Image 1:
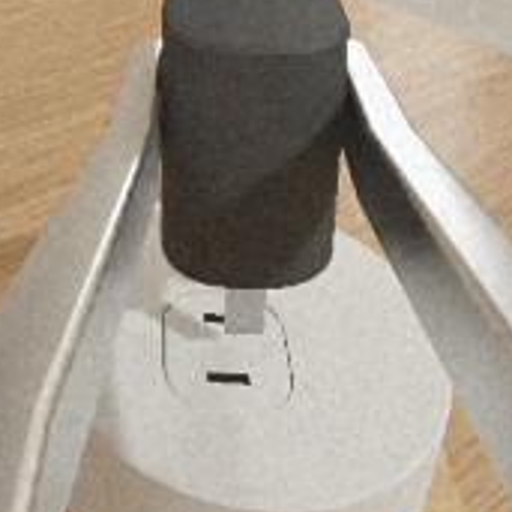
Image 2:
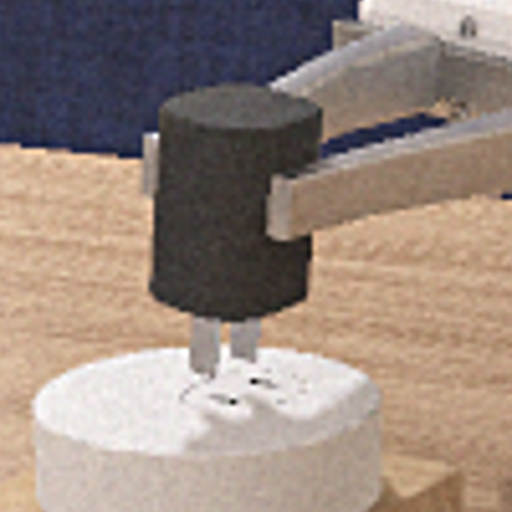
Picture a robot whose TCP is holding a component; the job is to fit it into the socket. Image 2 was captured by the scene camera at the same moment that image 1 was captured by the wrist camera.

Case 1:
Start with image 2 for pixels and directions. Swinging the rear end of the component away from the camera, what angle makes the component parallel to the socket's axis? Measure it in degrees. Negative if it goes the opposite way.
4
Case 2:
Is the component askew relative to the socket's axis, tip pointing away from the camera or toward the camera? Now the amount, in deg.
away, 4°
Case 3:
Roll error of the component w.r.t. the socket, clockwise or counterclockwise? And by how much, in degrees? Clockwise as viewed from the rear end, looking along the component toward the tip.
clockwise, 2°
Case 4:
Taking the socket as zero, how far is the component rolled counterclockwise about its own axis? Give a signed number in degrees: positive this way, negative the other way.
-2
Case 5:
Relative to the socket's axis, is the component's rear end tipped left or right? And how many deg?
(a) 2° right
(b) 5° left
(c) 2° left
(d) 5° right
d
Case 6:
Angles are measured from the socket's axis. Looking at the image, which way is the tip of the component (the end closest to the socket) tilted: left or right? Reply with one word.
left
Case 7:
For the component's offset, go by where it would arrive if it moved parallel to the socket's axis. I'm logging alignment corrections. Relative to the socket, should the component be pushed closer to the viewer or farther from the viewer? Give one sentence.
It should be pushed farther from the viewer.
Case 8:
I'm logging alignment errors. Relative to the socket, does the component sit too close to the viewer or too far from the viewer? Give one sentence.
It sits too close to the viewer.
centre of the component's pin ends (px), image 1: [241, 304]
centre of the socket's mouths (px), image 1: [225, 347]
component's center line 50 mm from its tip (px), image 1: [252, 29]
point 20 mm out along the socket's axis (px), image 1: [242, 245]
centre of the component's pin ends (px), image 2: [223, 367]
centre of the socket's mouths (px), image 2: [243, 391]
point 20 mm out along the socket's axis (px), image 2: [241, 296]
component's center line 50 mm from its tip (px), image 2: [240, 127]
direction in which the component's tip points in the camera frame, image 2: [-0.03, 0.92, 0.40]
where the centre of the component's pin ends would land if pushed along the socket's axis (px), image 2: [224, 394]
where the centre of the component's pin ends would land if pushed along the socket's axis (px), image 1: [237, 331]
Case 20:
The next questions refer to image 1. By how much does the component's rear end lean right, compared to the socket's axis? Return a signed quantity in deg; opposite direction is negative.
-6
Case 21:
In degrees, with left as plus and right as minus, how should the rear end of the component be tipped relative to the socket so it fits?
-6°
